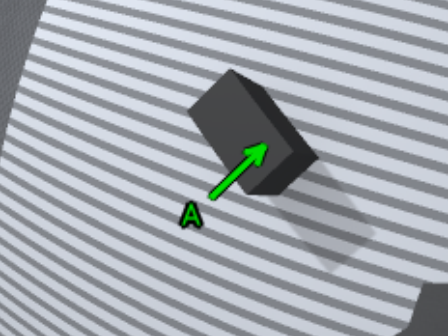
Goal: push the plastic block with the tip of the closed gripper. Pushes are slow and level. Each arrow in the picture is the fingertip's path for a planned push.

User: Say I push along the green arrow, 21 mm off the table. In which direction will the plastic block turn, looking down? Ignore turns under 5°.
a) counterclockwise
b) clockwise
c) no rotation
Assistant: a
